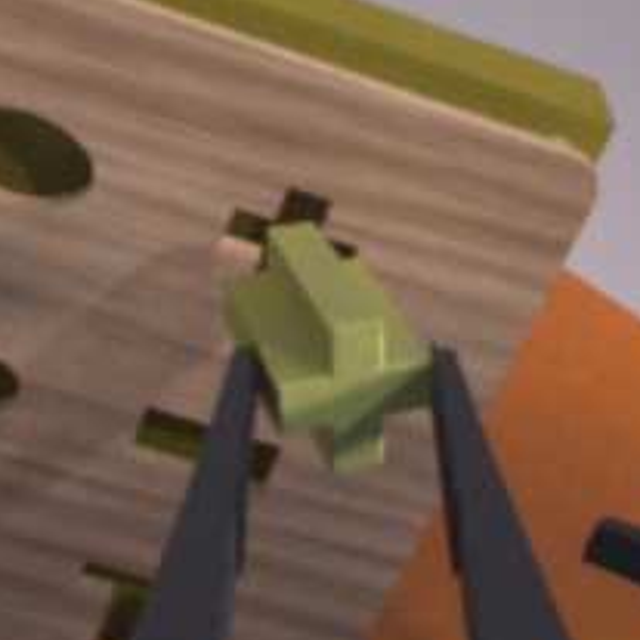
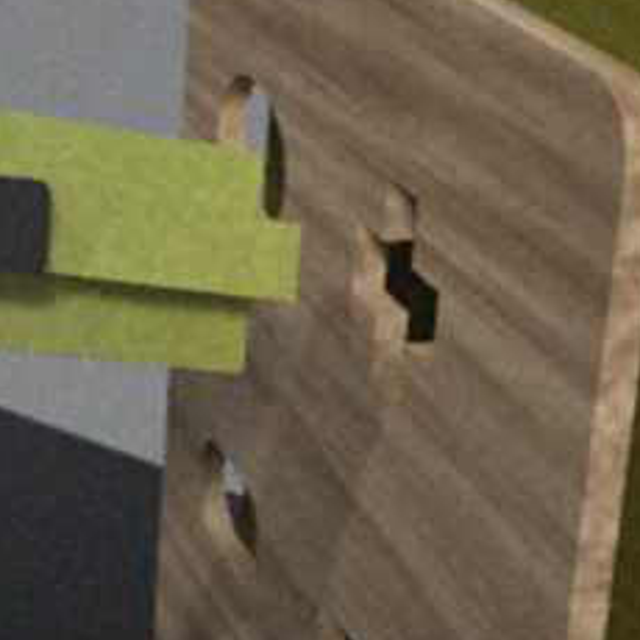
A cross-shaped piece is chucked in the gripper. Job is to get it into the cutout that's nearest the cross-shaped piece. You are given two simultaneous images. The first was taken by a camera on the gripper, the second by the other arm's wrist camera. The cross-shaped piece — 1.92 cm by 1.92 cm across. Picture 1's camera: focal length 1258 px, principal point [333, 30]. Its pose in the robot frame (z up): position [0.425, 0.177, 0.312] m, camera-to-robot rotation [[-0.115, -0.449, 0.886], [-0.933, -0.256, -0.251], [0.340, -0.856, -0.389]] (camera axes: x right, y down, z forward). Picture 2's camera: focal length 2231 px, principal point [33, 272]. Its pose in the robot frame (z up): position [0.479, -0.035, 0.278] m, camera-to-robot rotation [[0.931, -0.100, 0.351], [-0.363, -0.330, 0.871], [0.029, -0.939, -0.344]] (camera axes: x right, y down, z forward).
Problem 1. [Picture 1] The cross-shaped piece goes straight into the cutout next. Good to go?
No. Swing the cross-shaped piece's rear end 18° left and 11° to the far side, pivoting on its tip. Twist it 20° clockwise, as seen from its rear end. Move the cross-shaped piece 0.8 mm left and 3.4 mm to the far side. Then slide it straight in.
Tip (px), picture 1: [291, 287]
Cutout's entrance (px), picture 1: [289, 246]
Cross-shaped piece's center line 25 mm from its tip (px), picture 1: [345, 377]
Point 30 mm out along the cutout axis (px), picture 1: [274, 376]
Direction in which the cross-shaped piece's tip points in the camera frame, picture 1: [-0.29, -0.24, 0.92]
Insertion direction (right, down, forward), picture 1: [0.03, -0.40, 0.91]
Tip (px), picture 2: [235, 263]
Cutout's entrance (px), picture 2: [393, 291]
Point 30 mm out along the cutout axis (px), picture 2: [70, 308]
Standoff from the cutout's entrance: 15.2 mm
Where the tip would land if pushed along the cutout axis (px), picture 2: [397, 255]
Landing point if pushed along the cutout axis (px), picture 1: [297, 228]
